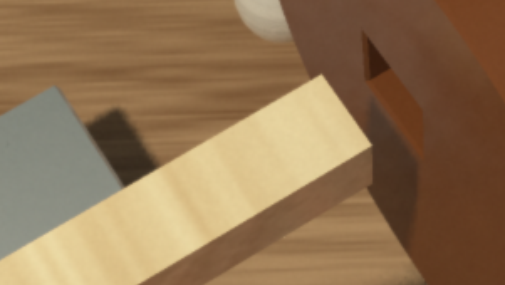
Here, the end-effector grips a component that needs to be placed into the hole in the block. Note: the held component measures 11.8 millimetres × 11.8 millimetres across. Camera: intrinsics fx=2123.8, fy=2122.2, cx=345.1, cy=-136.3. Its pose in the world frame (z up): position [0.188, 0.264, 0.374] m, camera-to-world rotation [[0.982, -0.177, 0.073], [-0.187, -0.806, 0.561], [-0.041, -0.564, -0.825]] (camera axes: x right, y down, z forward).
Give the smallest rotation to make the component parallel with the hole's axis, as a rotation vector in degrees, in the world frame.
[0, 0, 0]
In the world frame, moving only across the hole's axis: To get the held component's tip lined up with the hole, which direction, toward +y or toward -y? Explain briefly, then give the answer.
Move toward the bottom of the picture ≈ -0.8 mm, along [0.34, -0.84, -0.42]
Move further from the camera ≈ 4.0 mm, along [-0.15, 0.39, -0.91]
y: -0.8 × -0.84 + 4.0 × 0.39 = 2.2 mm
Answer: +y
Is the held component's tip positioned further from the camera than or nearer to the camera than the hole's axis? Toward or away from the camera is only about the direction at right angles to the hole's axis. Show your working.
Tip at [347, 129], hole at [392, 95]
Gap along the axis ≈ 8.5 mm
Pushed straight in, it lands at [402, 96]
Its miss has a component of 7.4 px nearer to the camera
Scale that way ≈ 1.86 px/mm
Offset = 7.4 / 1.86 = 4.0 mm
Answer: nearer
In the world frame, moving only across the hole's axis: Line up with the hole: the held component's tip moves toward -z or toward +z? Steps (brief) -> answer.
Move toward the bottom of the picture ≈ -0.8 mm, along [0.34, -0.84, -0.42]
Move further from the camera ≈ 4.0 mm, along [-0.15, 0.39, -0.91]
z: -0.8 × -0.42 + 4.0 × -0.91 = -3.3 mm
Answer: -z
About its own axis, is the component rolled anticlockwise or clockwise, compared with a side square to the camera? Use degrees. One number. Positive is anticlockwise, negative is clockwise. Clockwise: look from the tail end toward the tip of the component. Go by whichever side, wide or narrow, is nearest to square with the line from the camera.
22
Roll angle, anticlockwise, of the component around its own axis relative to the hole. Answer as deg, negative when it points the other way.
-3
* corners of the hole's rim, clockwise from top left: [363, 32], [420, 109], [421, 156], [366, 82]
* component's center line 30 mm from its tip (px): [144, 248]
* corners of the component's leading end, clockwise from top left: [321, 74], [371, 145], [372, 183], [323, 114]
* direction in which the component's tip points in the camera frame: [0.84, -0.46, 0.28]
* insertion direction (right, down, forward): [0.84, -0.46, 0.28]
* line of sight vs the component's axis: 78°
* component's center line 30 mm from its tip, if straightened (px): [144, 248]
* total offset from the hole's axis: 4.1 mm
